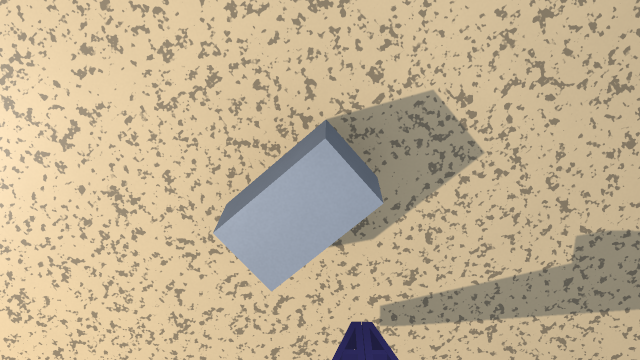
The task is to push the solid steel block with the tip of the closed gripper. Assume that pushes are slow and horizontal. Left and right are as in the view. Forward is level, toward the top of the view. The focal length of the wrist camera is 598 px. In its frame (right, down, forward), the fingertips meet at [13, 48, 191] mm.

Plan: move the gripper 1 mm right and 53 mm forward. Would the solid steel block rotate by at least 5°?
Yes

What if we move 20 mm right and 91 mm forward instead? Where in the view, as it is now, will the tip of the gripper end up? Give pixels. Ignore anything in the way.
[444, 40]
